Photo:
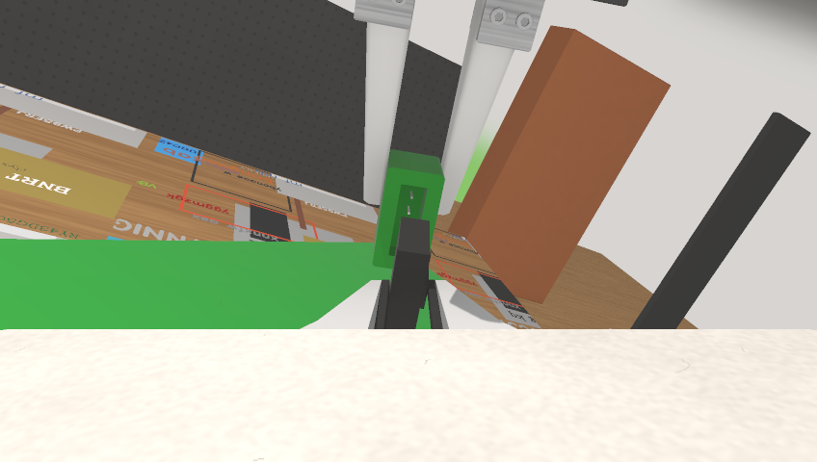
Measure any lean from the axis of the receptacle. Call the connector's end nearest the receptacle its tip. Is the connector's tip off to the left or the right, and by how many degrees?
The right, 4°
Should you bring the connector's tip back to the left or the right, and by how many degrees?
The left, 4°
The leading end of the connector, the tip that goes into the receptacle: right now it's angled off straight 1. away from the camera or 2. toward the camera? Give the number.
2
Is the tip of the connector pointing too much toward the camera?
Yes
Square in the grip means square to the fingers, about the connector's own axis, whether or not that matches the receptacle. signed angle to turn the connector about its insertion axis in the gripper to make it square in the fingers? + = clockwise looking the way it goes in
-9°
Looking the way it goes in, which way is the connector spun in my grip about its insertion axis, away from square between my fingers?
Clockwise
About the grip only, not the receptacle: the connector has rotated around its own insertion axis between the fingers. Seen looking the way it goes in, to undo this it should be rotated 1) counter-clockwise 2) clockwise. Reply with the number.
1
